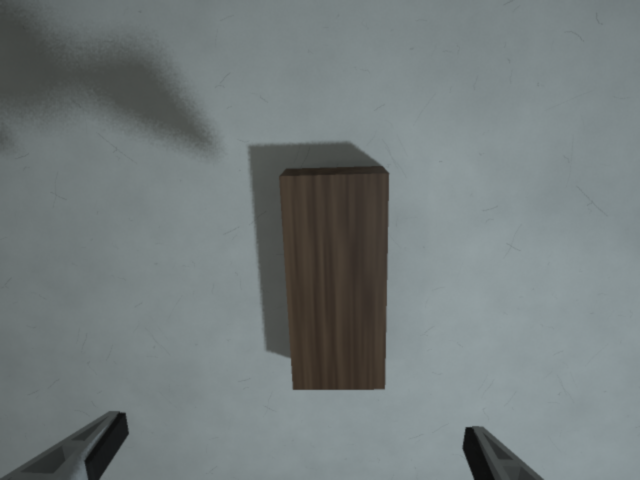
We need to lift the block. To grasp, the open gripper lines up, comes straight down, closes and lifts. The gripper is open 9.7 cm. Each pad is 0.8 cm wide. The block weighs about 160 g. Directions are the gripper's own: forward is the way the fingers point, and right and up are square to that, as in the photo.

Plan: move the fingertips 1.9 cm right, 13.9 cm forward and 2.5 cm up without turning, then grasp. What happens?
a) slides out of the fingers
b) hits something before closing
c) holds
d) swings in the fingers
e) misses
c

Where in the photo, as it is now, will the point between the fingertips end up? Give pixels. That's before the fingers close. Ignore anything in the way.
(347, 223)

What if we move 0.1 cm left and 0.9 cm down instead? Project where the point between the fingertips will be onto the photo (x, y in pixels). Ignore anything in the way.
(289, 455)
